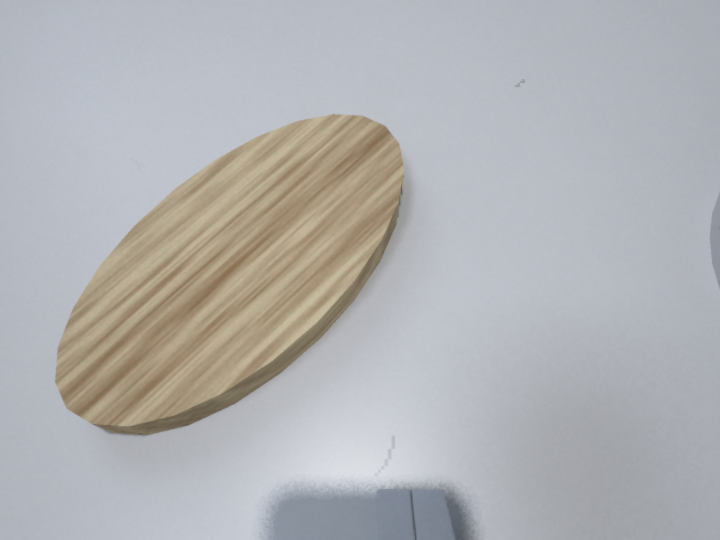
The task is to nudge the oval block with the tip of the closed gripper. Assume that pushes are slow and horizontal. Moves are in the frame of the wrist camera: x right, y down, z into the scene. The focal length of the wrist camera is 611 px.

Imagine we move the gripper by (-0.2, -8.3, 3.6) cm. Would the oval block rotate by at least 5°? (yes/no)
yes
